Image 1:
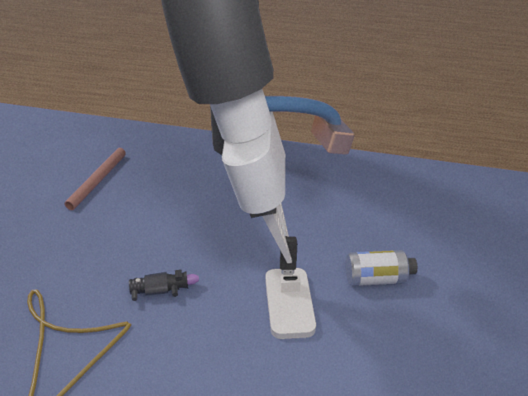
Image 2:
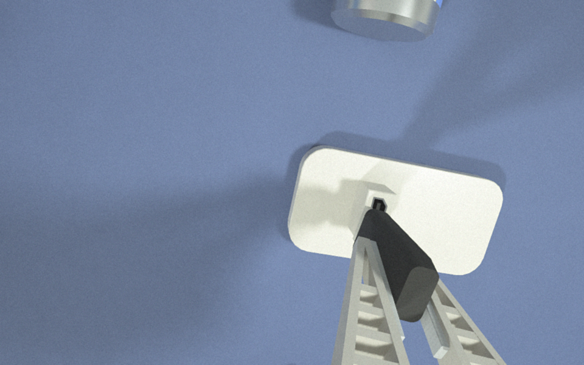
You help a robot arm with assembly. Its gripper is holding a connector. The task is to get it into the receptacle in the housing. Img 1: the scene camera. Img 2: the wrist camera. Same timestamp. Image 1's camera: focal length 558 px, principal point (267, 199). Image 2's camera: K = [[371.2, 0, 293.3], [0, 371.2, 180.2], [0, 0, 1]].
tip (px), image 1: (287, 273)
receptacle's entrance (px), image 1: (290, 278)
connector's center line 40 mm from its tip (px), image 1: (288, 245)
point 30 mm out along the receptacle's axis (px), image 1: (291, 258)
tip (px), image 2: (363, 223)
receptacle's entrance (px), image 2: (376, 217)
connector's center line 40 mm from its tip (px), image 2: (401, 275)
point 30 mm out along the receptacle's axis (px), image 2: (405, 249)
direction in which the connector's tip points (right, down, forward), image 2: [-0.08, -0.25, 0.96]
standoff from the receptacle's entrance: 2.8 mm
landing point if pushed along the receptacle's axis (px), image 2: (362, 221)
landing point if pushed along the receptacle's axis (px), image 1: (287, 275)

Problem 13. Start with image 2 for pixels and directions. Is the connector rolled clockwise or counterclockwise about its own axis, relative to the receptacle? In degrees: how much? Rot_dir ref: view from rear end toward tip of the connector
clockwise, 6°

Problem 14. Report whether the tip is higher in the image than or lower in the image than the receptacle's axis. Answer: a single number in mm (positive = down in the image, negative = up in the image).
+1.3

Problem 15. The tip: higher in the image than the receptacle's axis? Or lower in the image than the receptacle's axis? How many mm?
lower, 1.3 mm
